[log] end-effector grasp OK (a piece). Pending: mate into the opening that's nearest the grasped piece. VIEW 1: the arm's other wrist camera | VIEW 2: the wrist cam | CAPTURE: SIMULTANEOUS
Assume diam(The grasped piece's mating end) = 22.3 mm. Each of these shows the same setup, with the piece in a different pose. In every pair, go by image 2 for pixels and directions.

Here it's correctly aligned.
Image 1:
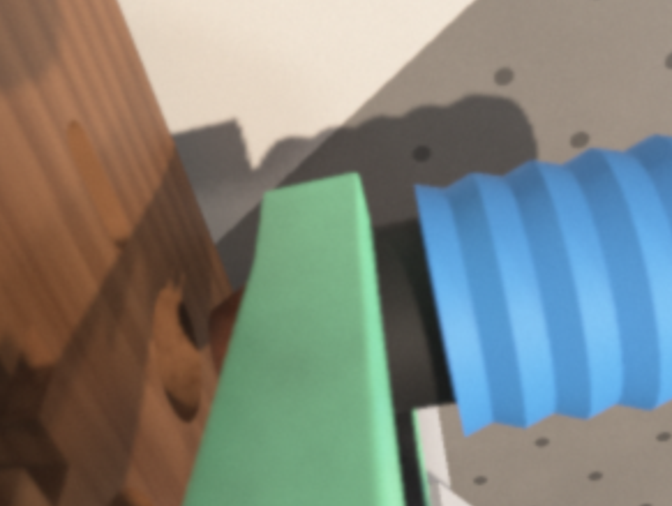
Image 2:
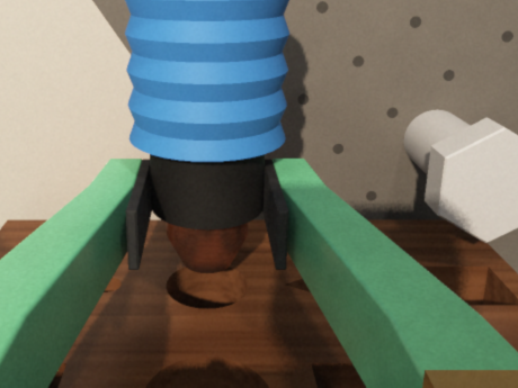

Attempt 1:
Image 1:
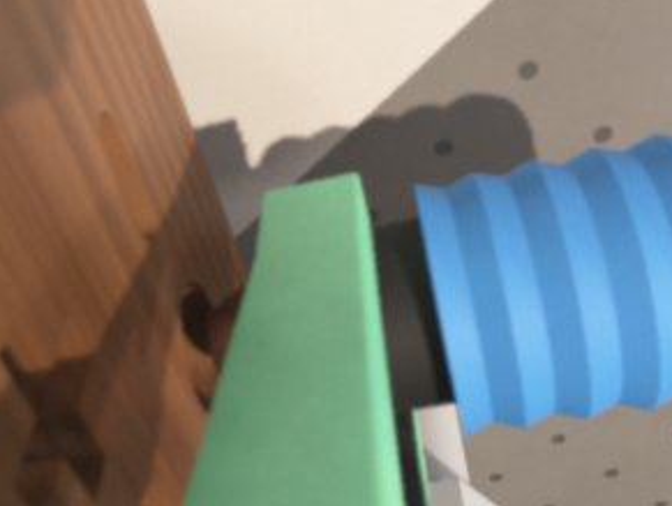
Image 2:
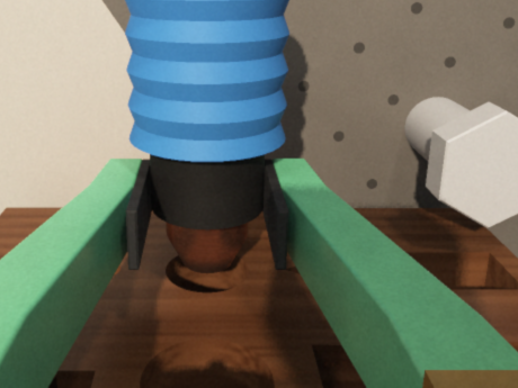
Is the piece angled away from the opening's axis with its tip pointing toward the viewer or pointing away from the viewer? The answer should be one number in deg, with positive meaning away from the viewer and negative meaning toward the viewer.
0
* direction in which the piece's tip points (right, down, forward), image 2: [0.00, 0.96, 0.28]

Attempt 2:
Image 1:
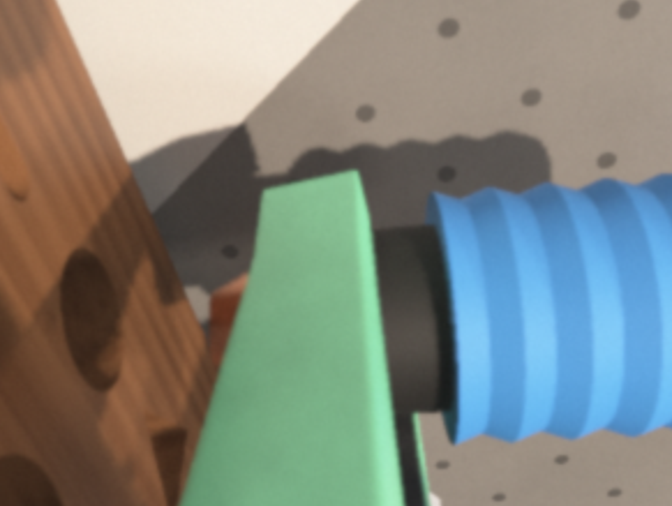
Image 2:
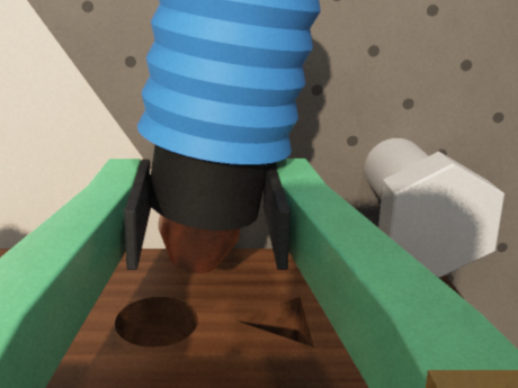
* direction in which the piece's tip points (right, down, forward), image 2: [-0.16, 0.95, 0.27]

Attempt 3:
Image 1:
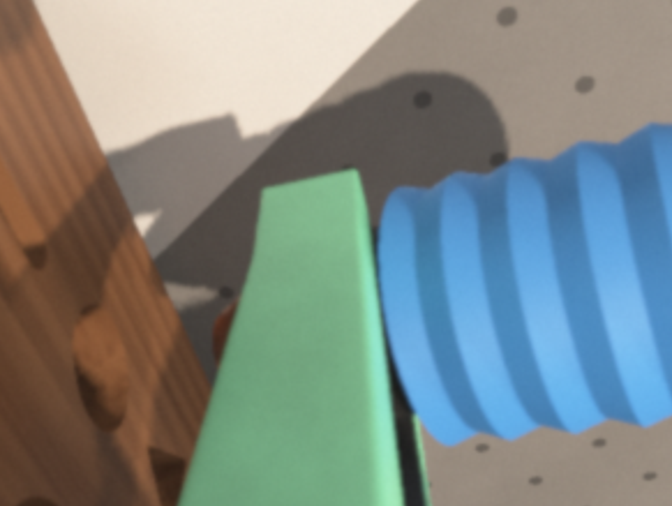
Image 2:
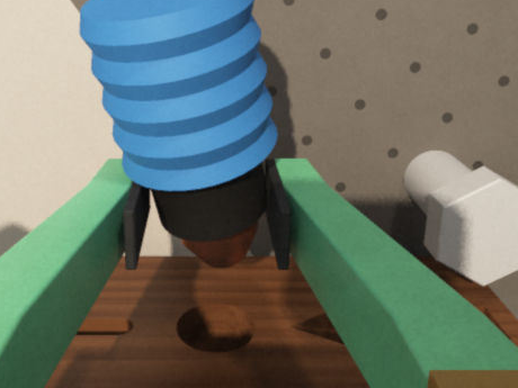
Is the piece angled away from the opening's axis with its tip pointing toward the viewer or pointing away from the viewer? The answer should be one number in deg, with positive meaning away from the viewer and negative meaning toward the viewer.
+13
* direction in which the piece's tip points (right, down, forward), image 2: [0.20, 0.86, 0.47]

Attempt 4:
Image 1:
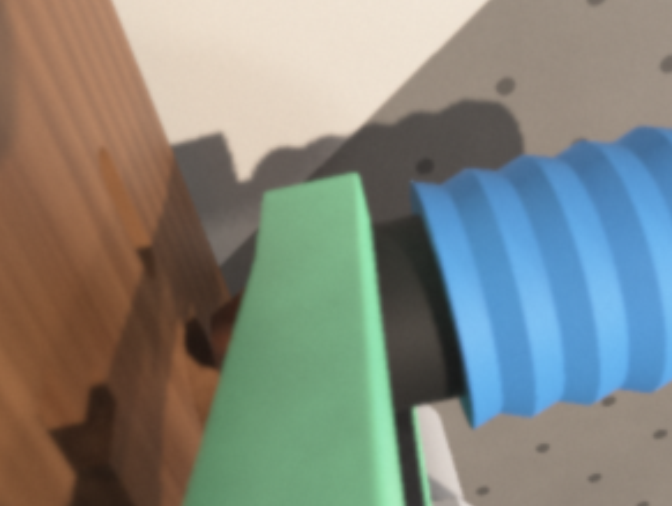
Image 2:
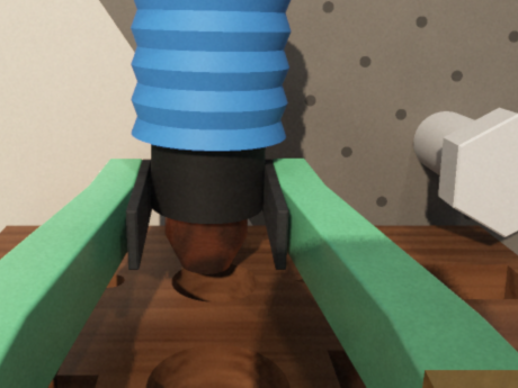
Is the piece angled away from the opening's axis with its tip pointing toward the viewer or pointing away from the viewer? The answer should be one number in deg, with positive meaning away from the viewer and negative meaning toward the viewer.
0
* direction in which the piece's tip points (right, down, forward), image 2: [-0.02, 0.98, 0.19]
